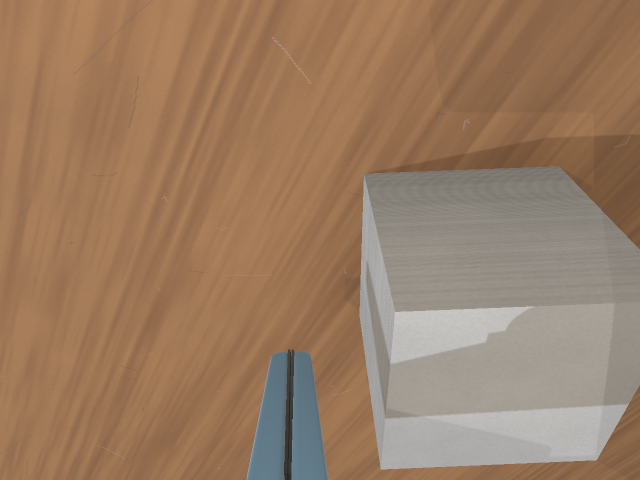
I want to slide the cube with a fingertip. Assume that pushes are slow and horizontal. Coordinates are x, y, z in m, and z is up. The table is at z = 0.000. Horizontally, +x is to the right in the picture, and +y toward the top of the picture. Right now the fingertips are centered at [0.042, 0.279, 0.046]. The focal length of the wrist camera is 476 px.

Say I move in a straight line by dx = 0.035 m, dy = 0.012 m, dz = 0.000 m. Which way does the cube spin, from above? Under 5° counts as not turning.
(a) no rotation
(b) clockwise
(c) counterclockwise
b

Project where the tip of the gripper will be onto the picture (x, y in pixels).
[432, 326]

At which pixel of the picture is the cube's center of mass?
[474, 310]

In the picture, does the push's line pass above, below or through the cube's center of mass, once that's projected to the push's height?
Above it

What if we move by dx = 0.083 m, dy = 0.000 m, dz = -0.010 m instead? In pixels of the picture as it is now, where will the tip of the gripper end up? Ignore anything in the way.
[586, 326]

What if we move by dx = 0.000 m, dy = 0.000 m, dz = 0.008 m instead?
[291, 388]

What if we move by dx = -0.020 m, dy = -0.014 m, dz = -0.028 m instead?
[234, 322]

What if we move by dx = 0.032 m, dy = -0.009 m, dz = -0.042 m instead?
[388, 280]

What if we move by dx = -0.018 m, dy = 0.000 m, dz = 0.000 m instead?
[222, 363]

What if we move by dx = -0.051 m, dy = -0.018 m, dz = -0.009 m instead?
[121, 382]
